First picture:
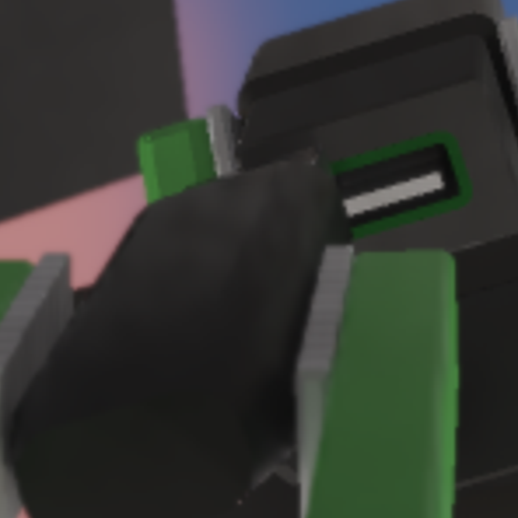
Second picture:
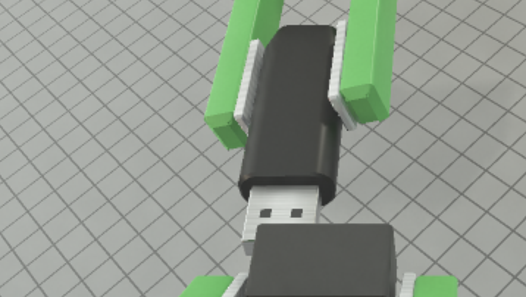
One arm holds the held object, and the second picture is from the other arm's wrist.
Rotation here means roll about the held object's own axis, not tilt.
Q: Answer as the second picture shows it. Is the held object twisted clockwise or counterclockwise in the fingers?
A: clockwise

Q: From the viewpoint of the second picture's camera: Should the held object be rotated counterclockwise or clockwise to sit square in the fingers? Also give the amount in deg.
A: 16.8° counterclockwise

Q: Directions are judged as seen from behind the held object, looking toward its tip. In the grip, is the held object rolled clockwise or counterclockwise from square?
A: counterclockwise
